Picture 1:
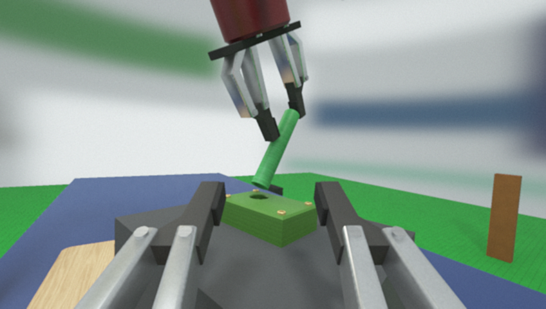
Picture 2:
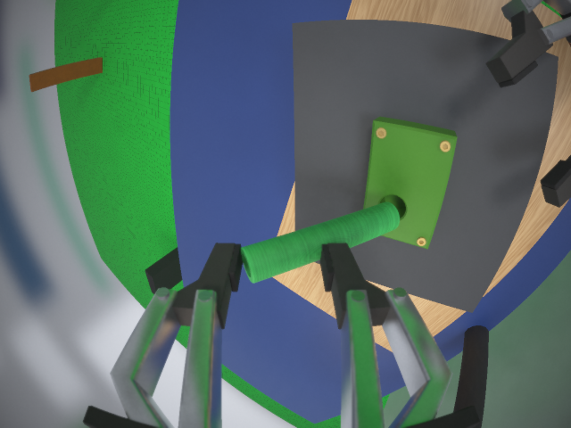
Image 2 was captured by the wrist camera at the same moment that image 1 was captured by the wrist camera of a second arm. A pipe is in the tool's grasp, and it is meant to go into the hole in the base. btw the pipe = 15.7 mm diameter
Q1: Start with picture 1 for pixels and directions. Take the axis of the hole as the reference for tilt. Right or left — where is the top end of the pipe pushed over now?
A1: It is pushed over to the right.
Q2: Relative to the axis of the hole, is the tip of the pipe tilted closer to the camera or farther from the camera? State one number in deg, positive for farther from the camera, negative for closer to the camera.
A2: -26
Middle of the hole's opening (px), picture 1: (259, 196)
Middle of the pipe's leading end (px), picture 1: (259, 185)
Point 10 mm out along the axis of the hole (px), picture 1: (259, 185)
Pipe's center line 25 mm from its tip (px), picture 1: (270, 160)
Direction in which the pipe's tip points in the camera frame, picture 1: [-0.39, 0.84, -0.38]
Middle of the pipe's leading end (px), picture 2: (389, 216)
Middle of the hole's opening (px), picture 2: (392, 208)
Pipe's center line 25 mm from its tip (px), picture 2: (353, 229)
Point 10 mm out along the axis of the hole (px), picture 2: (388, 216)
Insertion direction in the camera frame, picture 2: [0.53, -0.44, 0.72]
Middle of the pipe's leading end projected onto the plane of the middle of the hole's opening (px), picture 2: (392, 208)
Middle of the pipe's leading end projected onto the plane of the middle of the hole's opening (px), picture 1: (259, 196)
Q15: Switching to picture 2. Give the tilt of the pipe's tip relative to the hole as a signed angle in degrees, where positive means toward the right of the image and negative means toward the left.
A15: +32°
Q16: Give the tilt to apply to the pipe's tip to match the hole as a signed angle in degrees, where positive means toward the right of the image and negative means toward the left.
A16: -32°
